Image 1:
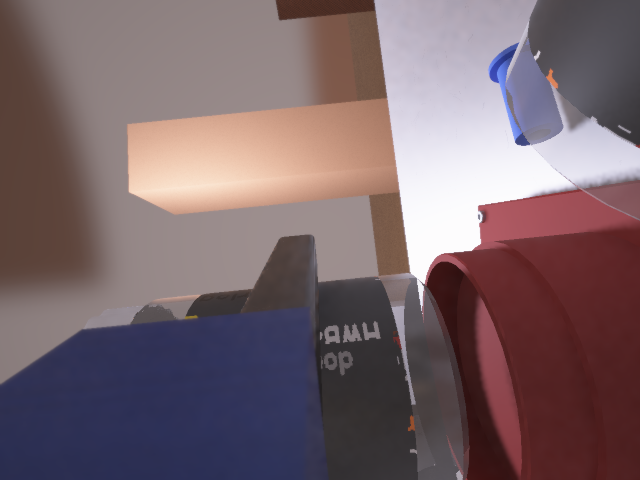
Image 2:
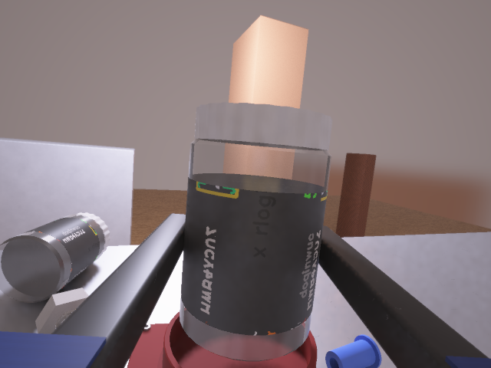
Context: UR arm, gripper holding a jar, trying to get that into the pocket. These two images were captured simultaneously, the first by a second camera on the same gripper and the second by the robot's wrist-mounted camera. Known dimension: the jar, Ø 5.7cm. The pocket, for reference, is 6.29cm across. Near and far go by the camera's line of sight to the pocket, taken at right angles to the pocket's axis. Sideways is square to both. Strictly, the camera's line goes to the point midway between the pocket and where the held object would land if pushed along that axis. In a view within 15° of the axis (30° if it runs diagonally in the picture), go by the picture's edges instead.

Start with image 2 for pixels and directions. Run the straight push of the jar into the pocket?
Yes. It's lined up and straight, so push it straight in.
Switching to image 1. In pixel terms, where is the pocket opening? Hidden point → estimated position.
[457, 371]
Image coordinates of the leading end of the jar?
[428, 373]
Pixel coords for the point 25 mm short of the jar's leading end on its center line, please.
[339, 382]
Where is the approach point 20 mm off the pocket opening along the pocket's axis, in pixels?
[387, 378]
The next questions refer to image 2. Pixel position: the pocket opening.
[241, 332]
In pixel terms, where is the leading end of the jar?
[244, 315]
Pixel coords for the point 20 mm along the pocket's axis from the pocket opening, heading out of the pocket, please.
[245, 291]
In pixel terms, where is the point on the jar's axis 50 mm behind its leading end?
[254, 206]
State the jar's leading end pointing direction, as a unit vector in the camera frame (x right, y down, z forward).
[-0.09, 0.99, 0.12]
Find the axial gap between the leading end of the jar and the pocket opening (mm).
9 mm
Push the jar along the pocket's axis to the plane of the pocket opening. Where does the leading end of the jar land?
[242, 333]
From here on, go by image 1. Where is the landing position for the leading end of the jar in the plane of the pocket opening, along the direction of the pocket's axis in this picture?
[458, 370]
